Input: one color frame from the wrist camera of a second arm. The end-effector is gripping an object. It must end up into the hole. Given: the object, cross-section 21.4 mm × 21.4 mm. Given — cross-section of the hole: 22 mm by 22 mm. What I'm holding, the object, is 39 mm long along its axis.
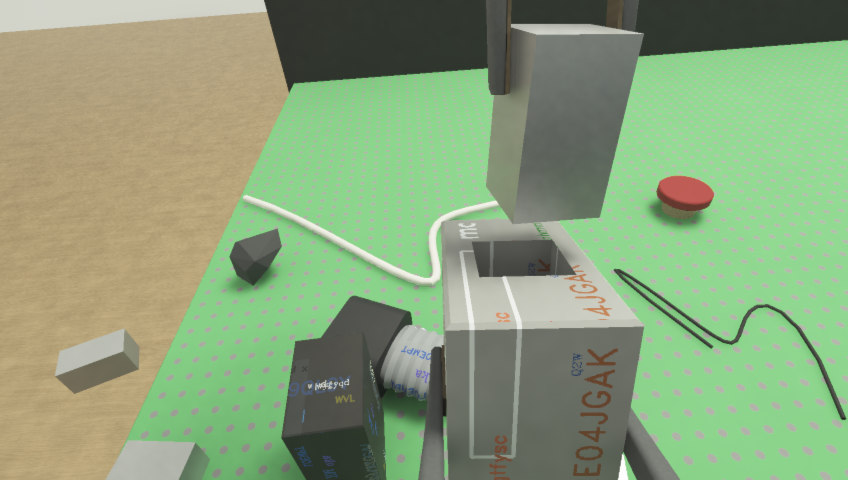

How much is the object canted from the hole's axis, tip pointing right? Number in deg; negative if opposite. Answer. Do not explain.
-4.6
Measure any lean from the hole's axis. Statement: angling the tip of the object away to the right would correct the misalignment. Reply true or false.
true
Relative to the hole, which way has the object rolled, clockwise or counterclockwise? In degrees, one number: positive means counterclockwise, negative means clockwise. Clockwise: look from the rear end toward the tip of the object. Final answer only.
+10.8
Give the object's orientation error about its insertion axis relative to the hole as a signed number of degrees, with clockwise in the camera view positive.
-10.8°
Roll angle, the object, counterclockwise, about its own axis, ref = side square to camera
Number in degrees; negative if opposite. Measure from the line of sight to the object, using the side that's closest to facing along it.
+26.1
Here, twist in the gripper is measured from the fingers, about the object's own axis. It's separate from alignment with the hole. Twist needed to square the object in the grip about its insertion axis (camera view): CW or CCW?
CW
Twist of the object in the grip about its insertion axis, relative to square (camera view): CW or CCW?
CCW
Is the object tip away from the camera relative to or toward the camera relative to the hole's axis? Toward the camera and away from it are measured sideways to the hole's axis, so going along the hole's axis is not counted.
Away
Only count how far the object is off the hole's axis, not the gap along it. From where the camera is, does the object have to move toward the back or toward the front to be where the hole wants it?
front
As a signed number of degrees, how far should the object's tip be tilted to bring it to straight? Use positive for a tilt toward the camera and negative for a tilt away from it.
+8.7°
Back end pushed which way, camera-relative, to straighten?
Away from the camera.
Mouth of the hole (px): (519, 256)
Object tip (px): (539, 201)
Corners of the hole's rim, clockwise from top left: (471, 241), (552, 239), (576, 275), (479, 277)
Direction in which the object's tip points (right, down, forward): [-0.01, 0.86, 0.51]
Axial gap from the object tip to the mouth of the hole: 12.7 mm
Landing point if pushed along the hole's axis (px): (536, 247)
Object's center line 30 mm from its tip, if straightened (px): (546, 73)
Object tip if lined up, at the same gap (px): (521, 208)
